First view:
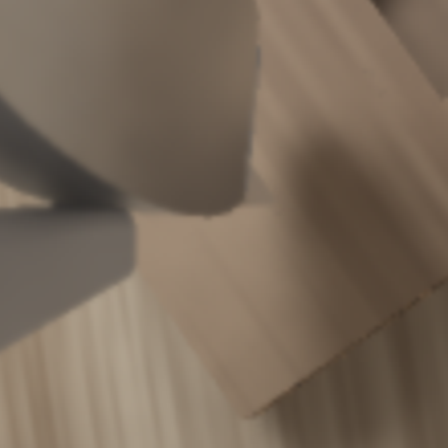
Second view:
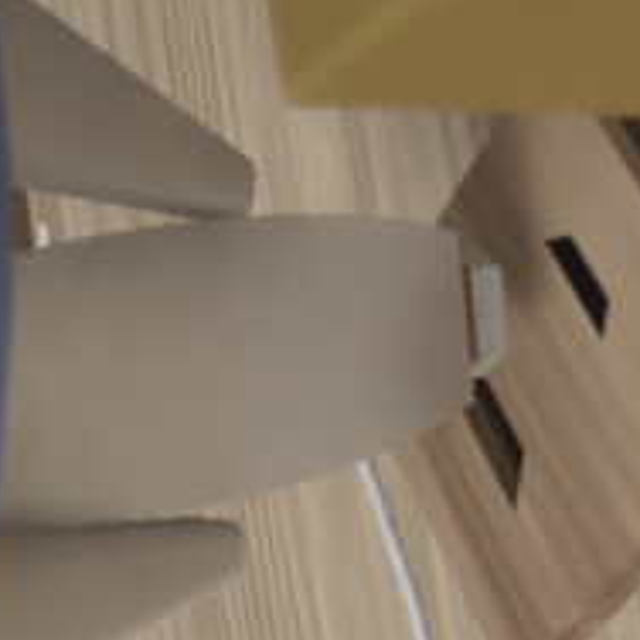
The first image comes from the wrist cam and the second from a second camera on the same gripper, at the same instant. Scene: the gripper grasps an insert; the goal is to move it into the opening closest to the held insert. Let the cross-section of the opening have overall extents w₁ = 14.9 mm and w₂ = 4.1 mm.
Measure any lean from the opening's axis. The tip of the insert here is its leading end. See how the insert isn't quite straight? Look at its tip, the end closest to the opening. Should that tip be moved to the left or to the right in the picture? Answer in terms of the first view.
Left
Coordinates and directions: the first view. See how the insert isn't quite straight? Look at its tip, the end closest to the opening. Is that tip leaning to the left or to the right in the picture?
Right
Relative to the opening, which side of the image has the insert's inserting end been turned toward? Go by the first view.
Right
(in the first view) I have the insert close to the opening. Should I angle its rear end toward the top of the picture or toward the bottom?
Bottom
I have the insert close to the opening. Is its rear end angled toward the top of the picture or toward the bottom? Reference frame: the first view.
Top
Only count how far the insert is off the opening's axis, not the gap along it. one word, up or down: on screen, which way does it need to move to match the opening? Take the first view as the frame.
down
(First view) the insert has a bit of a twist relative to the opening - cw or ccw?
cw
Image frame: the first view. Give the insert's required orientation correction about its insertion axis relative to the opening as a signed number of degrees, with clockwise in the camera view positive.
-39°
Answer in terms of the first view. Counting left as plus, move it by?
3 mm
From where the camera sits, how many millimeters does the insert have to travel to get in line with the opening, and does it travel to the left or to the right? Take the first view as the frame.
3 mm, to the left
